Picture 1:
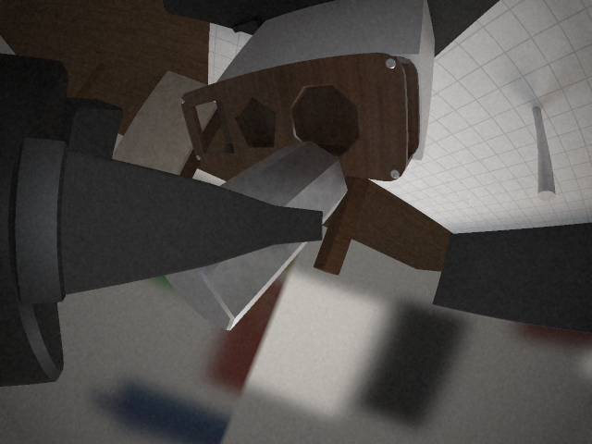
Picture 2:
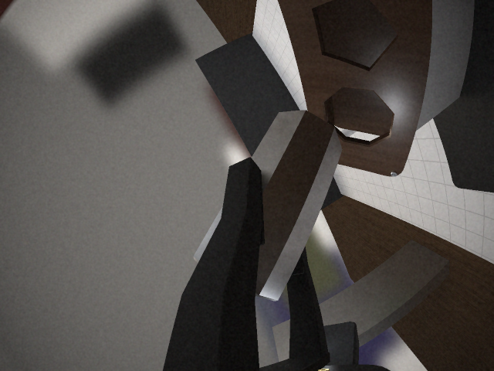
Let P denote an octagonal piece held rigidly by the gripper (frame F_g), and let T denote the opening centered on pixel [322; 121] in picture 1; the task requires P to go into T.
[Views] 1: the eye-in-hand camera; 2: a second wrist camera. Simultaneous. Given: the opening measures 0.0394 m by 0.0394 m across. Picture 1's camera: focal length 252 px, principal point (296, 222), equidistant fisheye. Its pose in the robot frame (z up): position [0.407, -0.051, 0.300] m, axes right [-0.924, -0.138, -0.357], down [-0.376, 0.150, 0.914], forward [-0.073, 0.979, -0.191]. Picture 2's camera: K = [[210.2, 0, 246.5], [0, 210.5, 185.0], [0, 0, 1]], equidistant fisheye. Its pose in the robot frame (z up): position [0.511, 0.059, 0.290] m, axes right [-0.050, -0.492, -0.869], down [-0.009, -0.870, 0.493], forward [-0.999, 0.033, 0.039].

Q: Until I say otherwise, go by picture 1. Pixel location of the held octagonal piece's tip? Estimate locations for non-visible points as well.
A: (310, 178)

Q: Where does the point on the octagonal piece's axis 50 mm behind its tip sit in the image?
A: (246, 232)

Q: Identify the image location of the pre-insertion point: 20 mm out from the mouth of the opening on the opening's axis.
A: (302, 131)

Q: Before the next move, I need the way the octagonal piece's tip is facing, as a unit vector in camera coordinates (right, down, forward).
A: [0.53, -0.53, 0.66]

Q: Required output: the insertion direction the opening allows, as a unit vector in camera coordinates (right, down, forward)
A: [0.56, -0.52, 0.64]

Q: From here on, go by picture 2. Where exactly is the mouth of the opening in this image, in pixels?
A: (357, 119)

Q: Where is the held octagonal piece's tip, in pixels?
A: (306, 136)

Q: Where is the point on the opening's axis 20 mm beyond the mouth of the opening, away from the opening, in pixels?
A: (350, 143)

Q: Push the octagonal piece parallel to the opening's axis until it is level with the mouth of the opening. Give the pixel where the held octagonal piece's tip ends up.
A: (317, 114)

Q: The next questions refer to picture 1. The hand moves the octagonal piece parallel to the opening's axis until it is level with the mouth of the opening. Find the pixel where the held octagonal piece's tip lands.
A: (329, 164)

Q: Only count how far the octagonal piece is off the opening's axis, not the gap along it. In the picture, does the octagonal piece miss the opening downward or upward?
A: It misses downward in the picture.

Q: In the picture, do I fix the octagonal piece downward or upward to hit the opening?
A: Fix it upward in the picture.

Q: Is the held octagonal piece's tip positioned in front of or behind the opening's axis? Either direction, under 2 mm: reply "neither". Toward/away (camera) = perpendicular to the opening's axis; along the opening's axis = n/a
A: behind

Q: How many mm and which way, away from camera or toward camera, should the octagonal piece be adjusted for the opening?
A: 11.3 mm toward the camera.

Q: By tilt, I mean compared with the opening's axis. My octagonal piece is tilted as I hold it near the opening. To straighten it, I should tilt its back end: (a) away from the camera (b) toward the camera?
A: a

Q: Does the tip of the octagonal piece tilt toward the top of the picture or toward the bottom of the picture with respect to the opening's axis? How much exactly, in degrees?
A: up, 1°

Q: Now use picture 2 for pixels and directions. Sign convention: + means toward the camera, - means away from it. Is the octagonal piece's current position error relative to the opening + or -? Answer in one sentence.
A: The error is -.

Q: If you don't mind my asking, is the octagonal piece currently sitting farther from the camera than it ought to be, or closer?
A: farther
